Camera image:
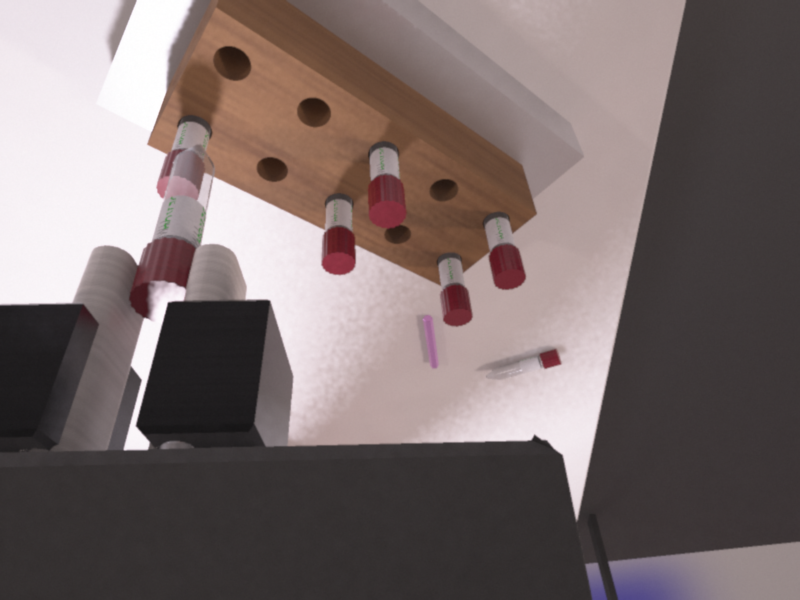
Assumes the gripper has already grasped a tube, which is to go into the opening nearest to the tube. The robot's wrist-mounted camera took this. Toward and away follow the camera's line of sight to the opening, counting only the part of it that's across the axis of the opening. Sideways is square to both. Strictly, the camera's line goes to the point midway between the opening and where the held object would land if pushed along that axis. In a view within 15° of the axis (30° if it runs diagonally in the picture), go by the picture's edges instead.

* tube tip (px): [198, 148]
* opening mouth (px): [232, 63]
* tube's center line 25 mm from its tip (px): [186, 201]
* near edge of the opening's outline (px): [236, 47]
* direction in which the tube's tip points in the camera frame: [-0.12, -0.73, 0.68]
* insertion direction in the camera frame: [-0.06, -0.79, 0.61]
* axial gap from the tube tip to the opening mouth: 43.7 mm
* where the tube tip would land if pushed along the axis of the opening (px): [220, 67]
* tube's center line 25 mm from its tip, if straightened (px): [183, 208]
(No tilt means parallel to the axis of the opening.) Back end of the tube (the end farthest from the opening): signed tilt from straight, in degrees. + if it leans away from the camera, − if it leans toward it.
-6°
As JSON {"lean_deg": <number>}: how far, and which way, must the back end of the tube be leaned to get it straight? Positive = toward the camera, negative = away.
{"lean_deg": -6}
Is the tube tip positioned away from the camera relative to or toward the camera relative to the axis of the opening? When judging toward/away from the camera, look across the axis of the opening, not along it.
away
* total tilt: 6 deg
